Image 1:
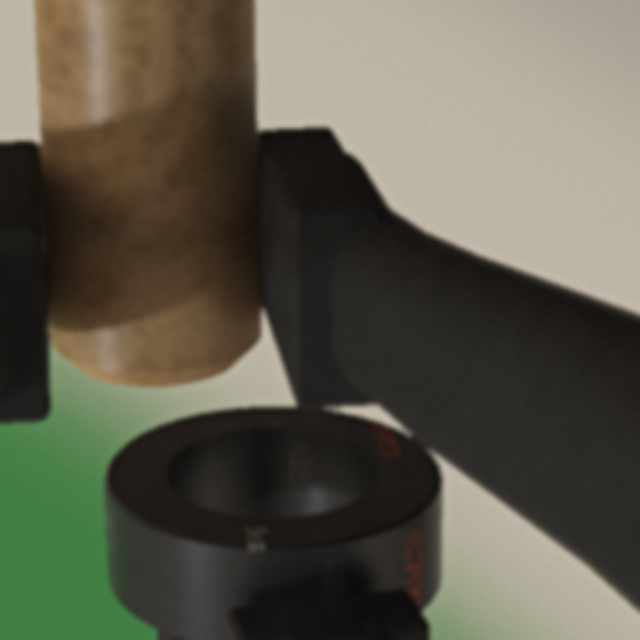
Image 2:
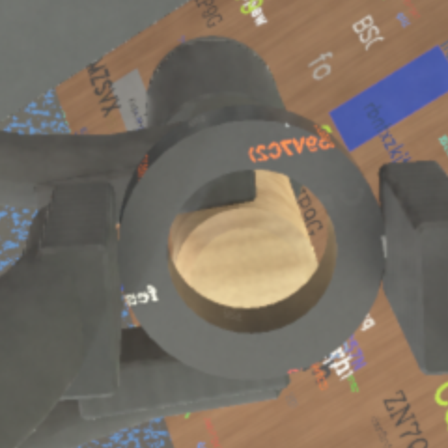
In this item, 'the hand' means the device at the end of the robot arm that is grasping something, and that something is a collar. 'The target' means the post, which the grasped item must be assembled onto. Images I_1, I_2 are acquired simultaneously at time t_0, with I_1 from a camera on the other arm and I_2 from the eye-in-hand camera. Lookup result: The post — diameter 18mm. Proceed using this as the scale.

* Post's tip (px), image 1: [156, 355]
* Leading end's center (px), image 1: [272, 470]
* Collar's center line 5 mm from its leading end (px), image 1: [273, 522]
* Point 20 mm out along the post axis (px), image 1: [164, 569]
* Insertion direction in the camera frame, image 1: [-0.04, -0.96, -0.27]
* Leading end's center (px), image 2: [247, 230]
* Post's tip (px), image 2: [247, 282]
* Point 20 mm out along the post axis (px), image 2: [257, 334]
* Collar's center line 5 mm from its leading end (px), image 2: [249, 241]
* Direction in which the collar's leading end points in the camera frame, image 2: [-0.02, -0.23, 0.97]
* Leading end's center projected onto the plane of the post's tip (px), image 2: [241, 205]
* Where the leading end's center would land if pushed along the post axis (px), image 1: [269, 345]
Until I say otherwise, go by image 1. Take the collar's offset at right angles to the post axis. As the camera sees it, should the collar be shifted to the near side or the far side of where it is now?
the near side
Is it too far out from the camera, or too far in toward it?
Too far out from the camera, 2 mm.
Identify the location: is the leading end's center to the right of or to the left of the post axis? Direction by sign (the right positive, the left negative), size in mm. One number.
10
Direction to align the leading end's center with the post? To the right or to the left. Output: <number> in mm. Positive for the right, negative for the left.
-10
